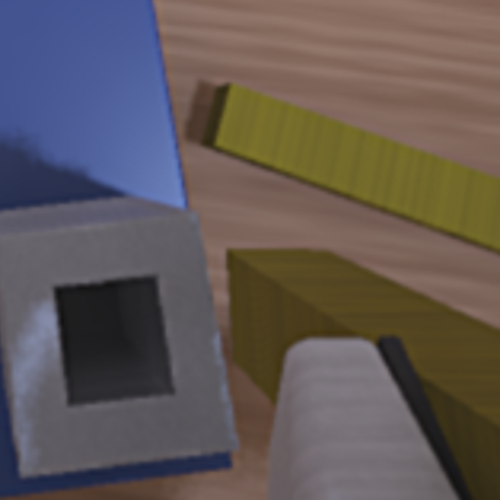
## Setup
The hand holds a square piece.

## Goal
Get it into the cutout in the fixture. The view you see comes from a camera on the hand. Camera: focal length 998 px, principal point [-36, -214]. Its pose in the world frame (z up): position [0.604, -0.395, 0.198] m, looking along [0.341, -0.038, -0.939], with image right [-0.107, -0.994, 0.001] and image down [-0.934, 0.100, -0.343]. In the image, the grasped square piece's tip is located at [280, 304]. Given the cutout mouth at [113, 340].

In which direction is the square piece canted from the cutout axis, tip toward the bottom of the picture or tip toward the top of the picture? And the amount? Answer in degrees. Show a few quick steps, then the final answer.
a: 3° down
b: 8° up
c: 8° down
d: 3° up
Tip at [280, 304]
30 mm back along its center line: [381, 376]
If it were straight, that would be at [385, 355]
The difference has a component of 21.3 px toward the bottom of the picture
At about 13.63 px/mm, that's 21.3 / 13.63 = 1.6 mm
Its back end leans asin(1.6 / 30) = 3° that way, so its tip points toward the top of the picture
Final answer: d
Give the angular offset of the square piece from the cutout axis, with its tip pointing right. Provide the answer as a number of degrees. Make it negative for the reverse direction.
+1
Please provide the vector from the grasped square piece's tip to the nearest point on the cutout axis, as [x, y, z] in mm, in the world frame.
[-3.4, 17.9, 0.0]
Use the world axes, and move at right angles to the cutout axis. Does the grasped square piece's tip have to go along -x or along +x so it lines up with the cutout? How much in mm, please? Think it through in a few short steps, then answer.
Move right ≈ -17.4 mm, along [-0.11, -0.99, 0.00]
Move toward the bottom of the picture ≈ 5.3 mm, along [-0.99, 0.11, 0.00]
x: -17.4 × -0.11 + 5.3 × -0.99 = -3.3 mm
Final answer: 3.3 mm -x
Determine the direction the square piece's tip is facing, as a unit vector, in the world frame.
[0.05, -0.03, -1.00]
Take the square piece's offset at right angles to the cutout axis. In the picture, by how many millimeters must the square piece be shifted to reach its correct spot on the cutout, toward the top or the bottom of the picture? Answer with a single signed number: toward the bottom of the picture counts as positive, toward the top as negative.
+5.3 mm
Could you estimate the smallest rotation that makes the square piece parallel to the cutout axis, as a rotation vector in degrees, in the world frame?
[1, 3, 0]
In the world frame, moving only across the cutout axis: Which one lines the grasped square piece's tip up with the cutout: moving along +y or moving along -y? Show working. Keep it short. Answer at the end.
Move right ≈ -17.4 mm, along [-0.11, -0.99, 0.00]
Move toward the bottom of the picture ≈ 5.3 mm, along [-0.99, 0.11, 0.00]
y: -17.4 × -0.99 + 5.3 × 0.11 = 17.8 mm
Final answer: +y
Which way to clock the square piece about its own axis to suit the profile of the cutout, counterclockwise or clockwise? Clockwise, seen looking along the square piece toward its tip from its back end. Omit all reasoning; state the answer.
counterclockwise
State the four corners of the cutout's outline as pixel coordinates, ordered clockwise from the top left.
[53, 287], [157, 274], [176, 394], [68, 407]
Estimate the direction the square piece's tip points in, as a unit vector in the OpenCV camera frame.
[0.02, 0.29, 0.96]
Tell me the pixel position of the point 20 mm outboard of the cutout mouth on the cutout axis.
[141, 374]
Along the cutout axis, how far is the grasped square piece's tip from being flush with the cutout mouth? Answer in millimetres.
Hard to tell when looking along the axis: roughly 9 to 24 mm. A look from the side would help.
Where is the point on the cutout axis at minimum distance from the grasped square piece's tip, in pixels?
[127, 358]
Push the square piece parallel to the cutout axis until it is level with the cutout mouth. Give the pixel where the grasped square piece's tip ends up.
[252, 291]
